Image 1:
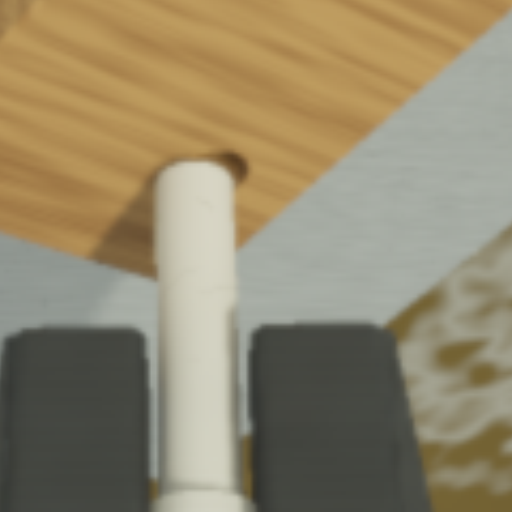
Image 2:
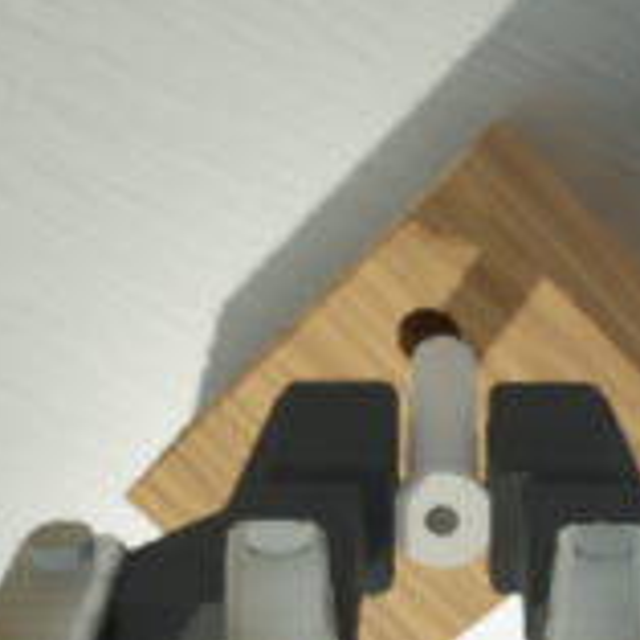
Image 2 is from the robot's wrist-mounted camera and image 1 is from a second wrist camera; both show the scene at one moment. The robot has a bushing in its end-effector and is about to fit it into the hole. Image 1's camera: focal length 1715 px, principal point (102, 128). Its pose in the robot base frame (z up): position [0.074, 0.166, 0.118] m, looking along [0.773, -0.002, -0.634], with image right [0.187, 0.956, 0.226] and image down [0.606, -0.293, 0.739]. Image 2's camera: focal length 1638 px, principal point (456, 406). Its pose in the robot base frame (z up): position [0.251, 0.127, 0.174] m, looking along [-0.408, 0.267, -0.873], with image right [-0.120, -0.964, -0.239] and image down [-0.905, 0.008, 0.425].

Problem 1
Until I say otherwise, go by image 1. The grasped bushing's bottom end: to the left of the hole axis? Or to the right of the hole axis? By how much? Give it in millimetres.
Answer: 1.5 mm left

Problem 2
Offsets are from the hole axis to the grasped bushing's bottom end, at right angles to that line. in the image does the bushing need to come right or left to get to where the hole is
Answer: right

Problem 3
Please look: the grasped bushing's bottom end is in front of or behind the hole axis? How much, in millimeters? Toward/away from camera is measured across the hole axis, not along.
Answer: 2.3 mm in front

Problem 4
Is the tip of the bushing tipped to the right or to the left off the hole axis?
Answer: Right

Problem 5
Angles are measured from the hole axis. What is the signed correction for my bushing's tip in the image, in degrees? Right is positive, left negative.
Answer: -14°
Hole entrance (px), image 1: (211, 177)
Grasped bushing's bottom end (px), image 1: (194, 184)
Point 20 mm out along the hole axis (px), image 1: (279, 372)
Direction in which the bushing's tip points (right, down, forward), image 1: [0.01, -0.79, 0.62]
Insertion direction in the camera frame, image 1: [-0.23, -0.74, 0.63]
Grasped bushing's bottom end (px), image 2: (443, 366)
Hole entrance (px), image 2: (429, 338)
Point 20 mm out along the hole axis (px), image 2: (371, 427)
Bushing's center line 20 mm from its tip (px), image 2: (442, 456)
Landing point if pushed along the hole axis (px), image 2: (447, 358)
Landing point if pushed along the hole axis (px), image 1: (188, 167)

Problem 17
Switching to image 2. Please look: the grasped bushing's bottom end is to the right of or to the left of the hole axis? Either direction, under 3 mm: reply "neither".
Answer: neither

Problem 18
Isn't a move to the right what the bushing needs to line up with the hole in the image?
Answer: No

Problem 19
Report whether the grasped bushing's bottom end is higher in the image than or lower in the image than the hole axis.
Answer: Lower

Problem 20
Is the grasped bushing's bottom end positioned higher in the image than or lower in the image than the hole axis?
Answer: Lower
